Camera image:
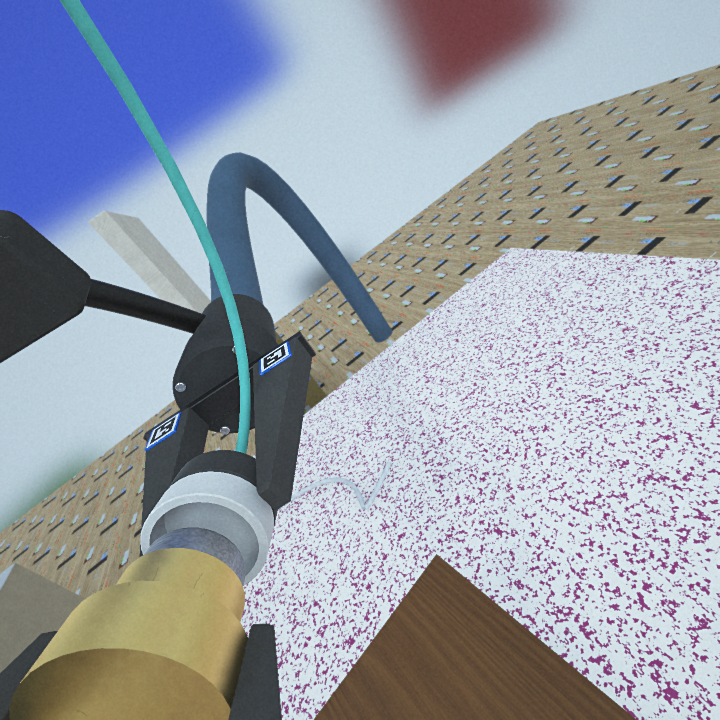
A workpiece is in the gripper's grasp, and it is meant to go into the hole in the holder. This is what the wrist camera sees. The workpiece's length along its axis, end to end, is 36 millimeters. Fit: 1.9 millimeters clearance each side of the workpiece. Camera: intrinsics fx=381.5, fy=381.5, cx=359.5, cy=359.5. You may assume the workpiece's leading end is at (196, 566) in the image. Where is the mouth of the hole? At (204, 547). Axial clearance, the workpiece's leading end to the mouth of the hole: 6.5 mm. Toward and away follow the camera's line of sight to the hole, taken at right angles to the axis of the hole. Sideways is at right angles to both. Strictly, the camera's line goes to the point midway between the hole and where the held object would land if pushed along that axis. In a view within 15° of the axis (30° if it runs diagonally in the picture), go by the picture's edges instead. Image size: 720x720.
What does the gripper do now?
It's lined up and straight, so guide it straight in.
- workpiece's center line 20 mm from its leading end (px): (164, 639)
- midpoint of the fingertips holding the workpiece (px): (165, 641)
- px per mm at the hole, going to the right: 3.5
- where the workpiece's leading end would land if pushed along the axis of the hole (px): (204, 548)
